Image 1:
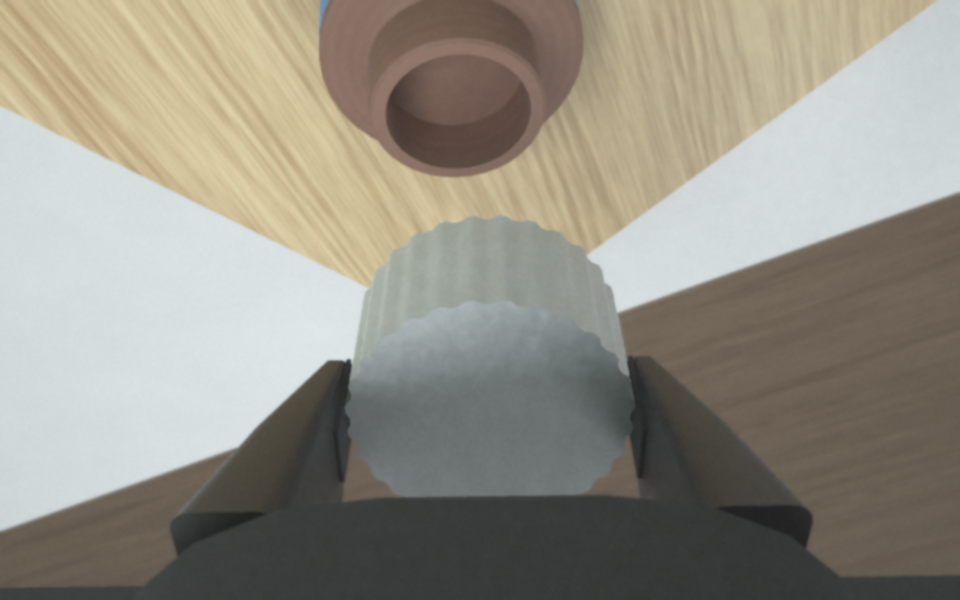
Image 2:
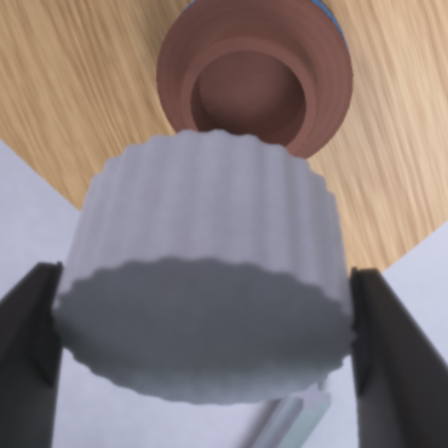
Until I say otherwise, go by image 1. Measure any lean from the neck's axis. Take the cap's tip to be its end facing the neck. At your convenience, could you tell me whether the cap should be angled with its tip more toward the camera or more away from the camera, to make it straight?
Toward
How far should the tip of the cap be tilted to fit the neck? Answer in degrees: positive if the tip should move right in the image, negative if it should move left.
-3°
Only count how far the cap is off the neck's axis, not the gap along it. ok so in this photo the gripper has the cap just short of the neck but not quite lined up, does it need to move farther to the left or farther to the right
farther to the left
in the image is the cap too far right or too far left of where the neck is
too far right
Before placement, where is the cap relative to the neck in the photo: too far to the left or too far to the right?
It's too far to the right.
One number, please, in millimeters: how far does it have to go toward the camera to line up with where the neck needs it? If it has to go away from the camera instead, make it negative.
-0.6 mm
